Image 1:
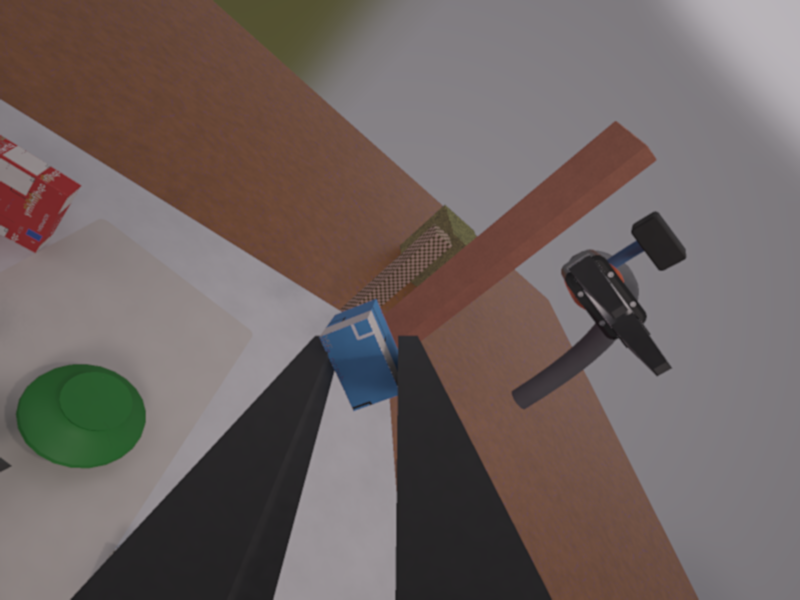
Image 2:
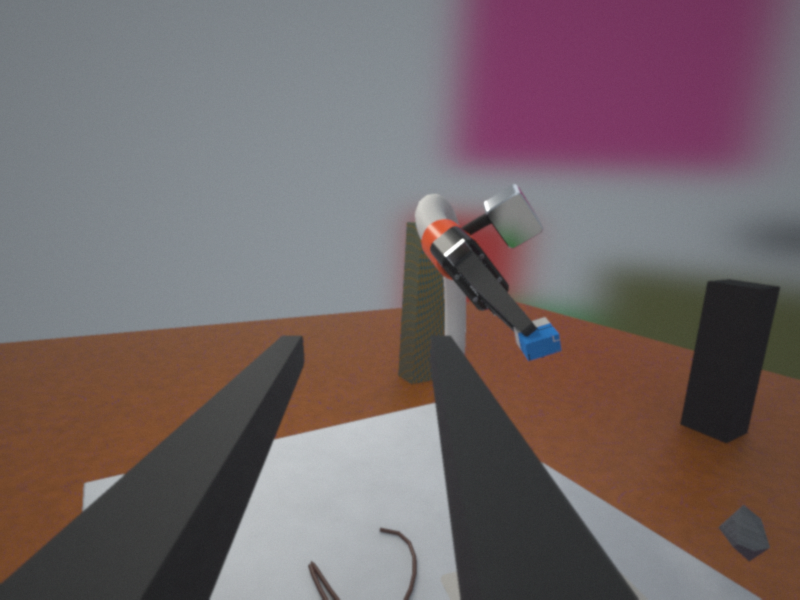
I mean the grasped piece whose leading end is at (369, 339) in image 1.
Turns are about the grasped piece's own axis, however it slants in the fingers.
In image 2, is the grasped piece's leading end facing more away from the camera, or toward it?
Toward

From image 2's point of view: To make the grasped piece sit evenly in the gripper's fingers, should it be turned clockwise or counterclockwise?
Counterclockwise

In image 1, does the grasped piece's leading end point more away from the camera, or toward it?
Away

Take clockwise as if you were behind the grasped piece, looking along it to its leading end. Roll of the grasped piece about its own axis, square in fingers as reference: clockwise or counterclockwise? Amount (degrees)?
Counterclockwise, 22.2 deg

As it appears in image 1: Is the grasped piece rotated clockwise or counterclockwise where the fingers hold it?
Counterclockwise
